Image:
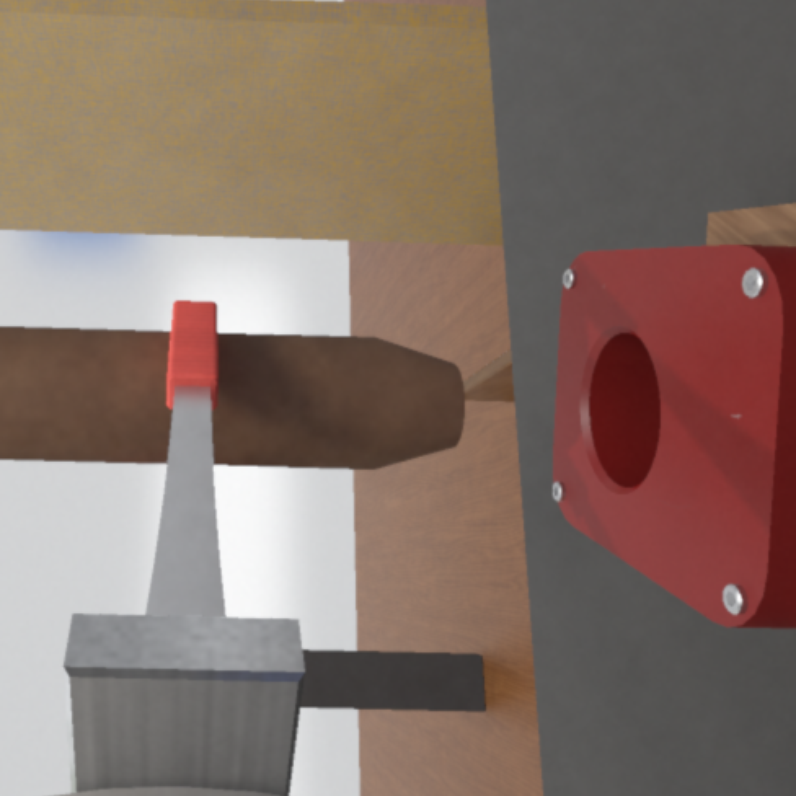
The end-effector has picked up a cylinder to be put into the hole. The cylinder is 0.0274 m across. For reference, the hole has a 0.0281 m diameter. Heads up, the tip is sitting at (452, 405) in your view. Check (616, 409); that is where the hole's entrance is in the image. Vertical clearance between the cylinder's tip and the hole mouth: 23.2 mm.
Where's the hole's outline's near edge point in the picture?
(657, 410)

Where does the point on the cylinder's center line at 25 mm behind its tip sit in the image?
(332, 401)

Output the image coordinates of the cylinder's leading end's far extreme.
(440, 404)

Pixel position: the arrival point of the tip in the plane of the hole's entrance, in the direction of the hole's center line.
(562, 408)

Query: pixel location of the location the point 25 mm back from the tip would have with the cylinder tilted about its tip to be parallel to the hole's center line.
(332, 401)

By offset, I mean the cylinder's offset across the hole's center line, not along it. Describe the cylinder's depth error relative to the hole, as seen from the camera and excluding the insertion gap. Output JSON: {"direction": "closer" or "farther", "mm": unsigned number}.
{"direction": "farther", "mm": 23.5}

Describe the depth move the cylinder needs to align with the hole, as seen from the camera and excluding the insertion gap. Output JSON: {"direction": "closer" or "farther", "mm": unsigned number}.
{"direction": "closer", "mm": 23.5}

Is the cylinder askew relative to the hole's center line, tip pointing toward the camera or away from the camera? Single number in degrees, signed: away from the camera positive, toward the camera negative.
0

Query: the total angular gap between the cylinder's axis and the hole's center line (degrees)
0 degrees
